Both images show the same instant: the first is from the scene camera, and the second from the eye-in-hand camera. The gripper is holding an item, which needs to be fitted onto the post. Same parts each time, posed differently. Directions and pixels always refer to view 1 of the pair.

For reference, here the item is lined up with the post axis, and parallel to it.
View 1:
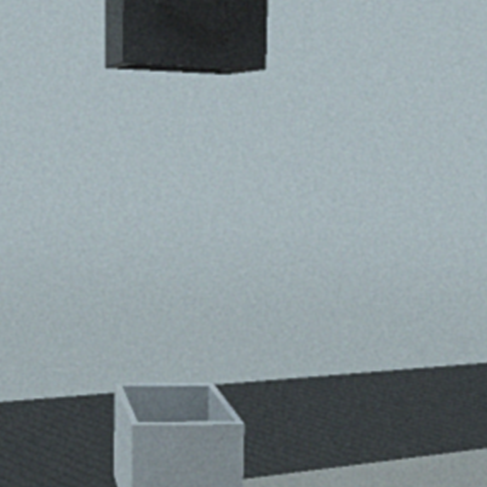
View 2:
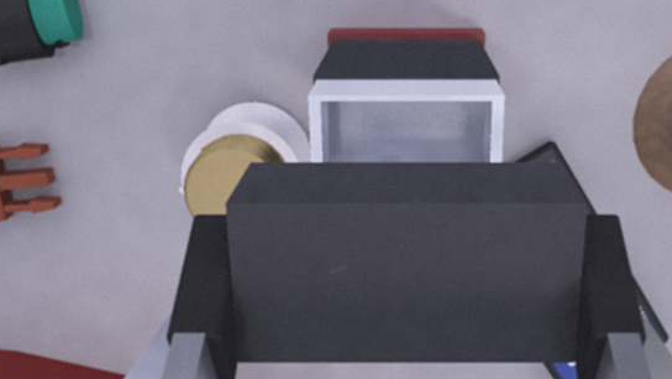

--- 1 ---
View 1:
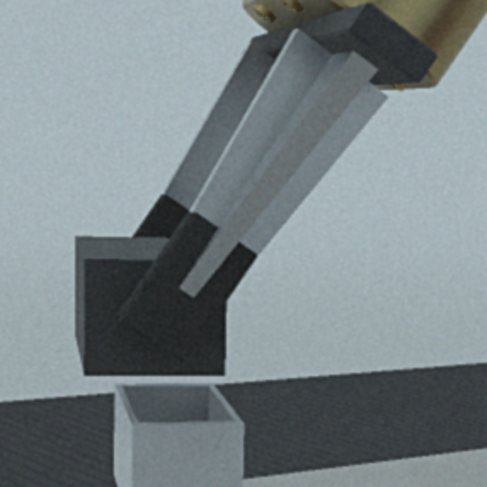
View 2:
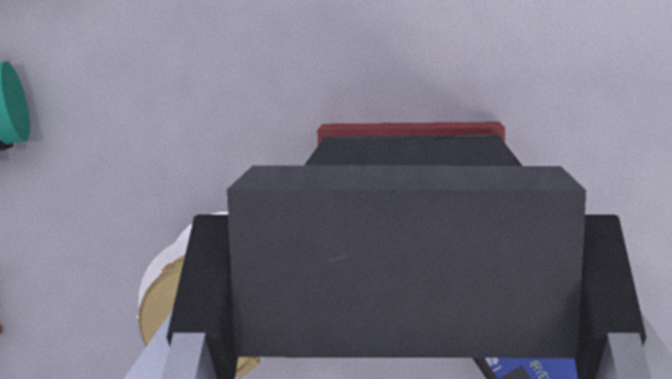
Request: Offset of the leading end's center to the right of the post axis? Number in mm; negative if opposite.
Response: -6
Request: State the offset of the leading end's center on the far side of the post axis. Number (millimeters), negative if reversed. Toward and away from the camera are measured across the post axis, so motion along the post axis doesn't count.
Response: -2
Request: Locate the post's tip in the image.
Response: (175, 402)
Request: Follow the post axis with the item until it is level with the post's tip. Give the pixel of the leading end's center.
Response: (144, 403)
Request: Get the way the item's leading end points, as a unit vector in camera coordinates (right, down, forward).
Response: [-0.04, 0.98, 0.17]

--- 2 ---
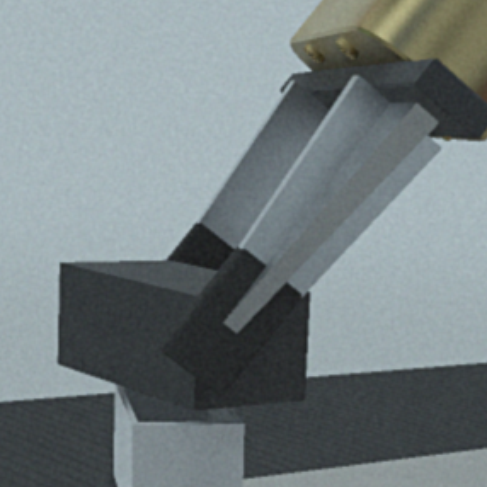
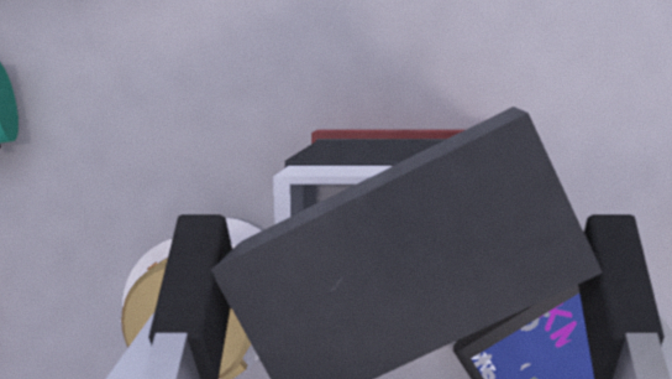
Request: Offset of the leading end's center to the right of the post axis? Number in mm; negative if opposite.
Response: 0
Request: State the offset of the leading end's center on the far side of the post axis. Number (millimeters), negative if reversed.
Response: 0
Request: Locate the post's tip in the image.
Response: (175, 402)
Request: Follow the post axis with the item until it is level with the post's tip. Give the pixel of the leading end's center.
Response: (177, 402)
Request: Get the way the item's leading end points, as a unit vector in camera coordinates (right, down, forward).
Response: [-0.07, 0.98, 0.18]
